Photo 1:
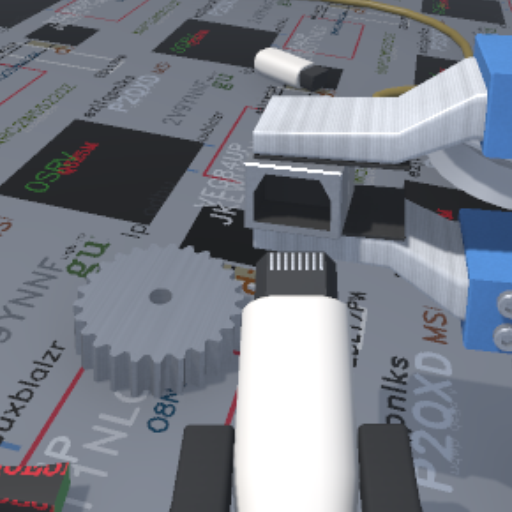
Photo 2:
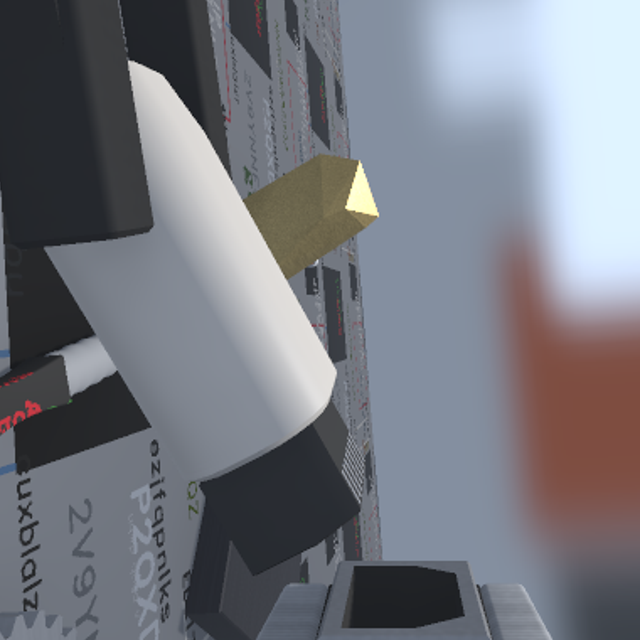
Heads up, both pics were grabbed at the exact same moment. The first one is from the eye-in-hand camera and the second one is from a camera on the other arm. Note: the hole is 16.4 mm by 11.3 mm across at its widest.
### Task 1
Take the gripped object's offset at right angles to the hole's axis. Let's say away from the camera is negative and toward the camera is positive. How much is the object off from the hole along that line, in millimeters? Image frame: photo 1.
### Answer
-7.1 mm
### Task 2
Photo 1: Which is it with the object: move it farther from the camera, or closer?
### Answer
Move it closer to the camera, 7.1 mm.
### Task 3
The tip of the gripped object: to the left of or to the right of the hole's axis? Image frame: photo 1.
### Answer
right
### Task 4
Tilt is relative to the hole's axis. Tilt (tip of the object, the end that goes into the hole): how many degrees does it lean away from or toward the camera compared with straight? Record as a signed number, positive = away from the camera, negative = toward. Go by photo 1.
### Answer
-23°
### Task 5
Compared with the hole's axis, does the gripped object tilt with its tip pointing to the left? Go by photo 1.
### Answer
yes
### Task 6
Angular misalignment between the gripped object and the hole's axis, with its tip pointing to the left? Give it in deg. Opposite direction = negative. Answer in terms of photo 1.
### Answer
19
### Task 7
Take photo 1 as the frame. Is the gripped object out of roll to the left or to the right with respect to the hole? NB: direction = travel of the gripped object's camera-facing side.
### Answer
right
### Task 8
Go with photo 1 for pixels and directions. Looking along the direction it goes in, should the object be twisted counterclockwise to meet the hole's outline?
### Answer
Yes.
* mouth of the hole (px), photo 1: [291, 202]
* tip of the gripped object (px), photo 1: [296, 264]
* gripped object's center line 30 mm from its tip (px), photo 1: [296, 432]
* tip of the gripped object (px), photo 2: [317, 509]
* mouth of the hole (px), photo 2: [404, 593]
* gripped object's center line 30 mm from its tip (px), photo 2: [160, 237]
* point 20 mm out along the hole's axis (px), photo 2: [404, 393]
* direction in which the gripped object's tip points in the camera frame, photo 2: [0.46, 0.88, 0.14]
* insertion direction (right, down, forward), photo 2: [0.00, 1.00, -0.06]
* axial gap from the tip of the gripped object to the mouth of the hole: 0.0091 m
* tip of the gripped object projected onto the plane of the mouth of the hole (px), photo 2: [316, 604]
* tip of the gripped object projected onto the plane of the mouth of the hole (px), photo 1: [305, 240]
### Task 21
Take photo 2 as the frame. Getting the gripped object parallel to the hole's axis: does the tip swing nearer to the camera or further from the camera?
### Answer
nearer
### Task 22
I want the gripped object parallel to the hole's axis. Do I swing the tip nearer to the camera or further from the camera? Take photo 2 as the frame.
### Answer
nearer
